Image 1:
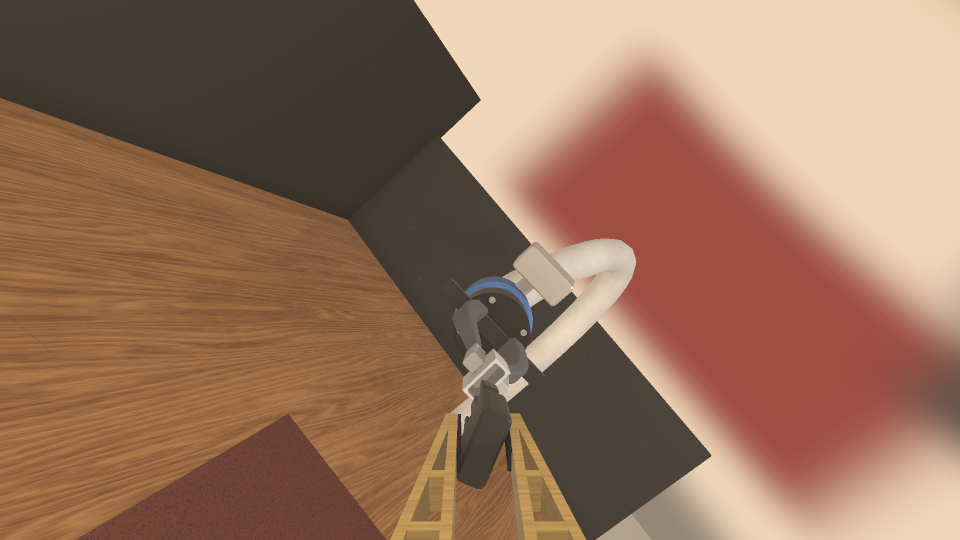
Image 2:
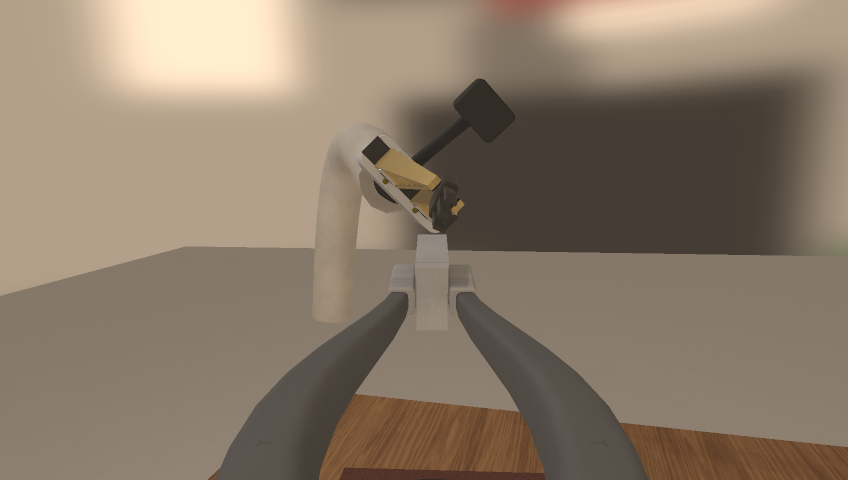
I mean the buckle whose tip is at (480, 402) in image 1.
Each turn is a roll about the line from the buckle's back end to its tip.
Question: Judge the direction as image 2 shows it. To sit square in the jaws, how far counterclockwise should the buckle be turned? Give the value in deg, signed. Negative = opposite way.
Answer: -23.2

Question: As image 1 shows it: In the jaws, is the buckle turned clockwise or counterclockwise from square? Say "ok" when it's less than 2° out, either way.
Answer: Clockwise

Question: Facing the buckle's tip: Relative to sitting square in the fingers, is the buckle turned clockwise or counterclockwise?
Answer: Counterclockwise
